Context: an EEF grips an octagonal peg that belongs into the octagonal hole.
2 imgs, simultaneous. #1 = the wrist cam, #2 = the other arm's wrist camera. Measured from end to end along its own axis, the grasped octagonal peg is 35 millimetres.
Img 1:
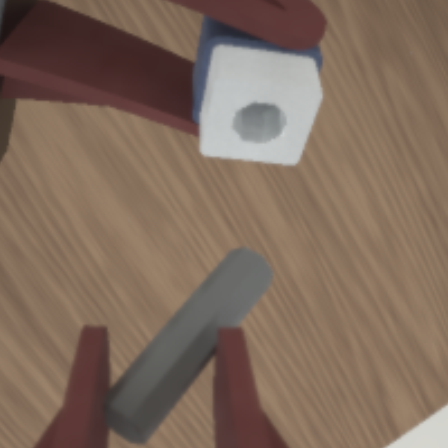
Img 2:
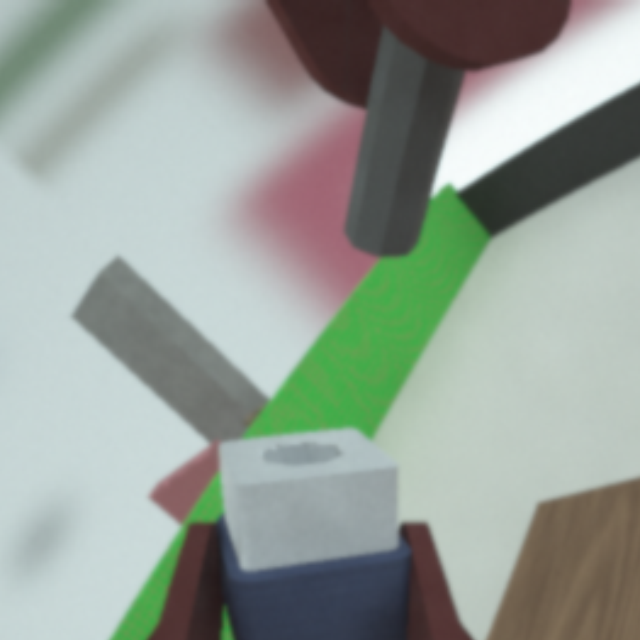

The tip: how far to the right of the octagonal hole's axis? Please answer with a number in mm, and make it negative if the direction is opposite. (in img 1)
-3
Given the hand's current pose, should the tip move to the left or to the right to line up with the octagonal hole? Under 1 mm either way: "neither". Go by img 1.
right
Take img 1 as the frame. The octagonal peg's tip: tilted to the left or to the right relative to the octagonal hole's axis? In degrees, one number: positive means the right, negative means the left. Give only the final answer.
34
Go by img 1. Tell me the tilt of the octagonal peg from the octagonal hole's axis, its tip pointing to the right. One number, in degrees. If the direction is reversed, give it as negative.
34
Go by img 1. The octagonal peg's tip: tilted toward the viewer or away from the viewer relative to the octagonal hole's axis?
away
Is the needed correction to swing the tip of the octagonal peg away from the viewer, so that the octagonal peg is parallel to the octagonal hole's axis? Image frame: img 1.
no
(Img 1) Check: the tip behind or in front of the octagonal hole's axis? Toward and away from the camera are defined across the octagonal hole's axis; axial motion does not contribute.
behind
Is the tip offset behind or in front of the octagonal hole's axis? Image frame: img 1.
behind
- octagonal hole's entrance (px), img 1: (259, 123)
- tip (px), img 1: (251, 266)
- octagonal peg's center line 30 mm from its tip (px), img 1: (140, 400)
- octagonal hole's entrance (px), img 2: (302, 453)
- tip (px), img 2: (380, 239)
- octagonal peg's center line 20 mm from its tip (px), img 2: (418, 78)
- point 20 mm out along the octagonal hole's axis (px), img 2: (296, 283)
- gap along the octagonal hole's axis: 25 mm
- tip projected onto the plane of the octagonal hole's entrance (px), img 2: (380, 447)
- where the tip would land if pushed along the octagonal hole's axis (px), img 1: (244, 161)
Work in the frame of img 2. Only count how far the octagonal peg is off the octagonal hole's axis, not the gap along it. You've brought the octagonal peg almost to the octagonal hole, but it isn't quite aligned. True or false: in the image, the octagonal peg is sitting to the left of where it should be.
False
